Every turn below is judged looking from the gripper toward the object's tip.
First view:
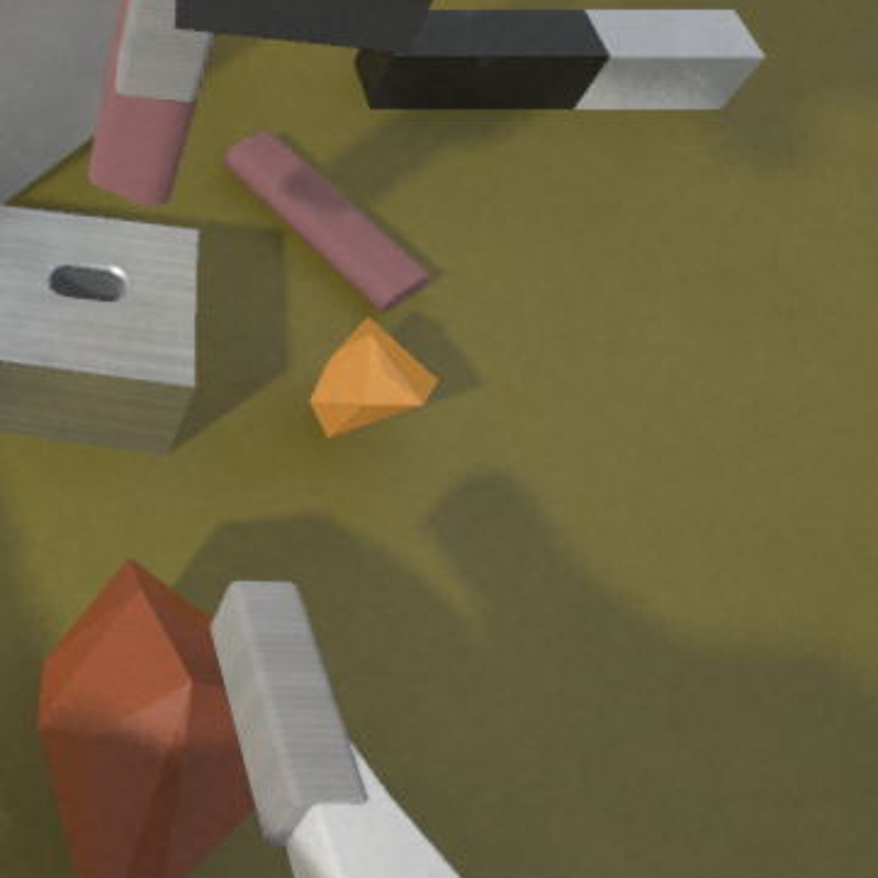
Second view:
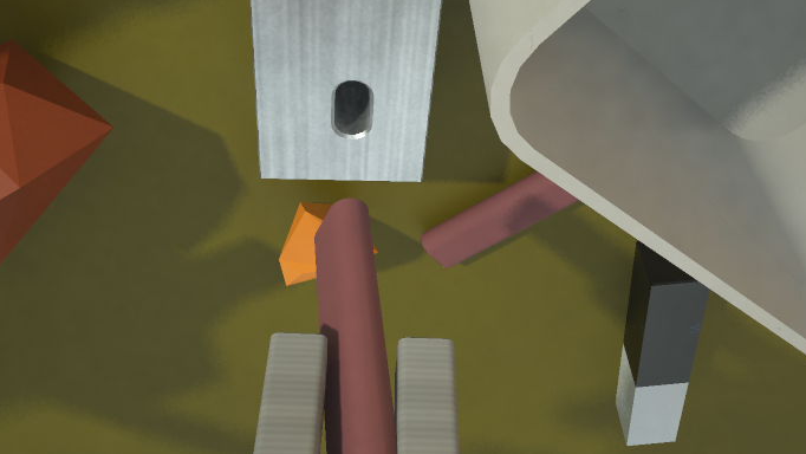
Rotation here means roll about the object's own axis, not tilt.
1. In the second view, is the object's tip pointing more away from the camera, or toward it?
Away
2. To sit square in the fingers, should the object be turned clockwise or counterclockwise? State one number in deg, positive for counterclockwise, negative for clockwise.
22
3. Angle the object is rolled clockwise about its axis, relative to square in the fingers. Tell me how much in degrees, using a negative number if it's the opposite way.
22
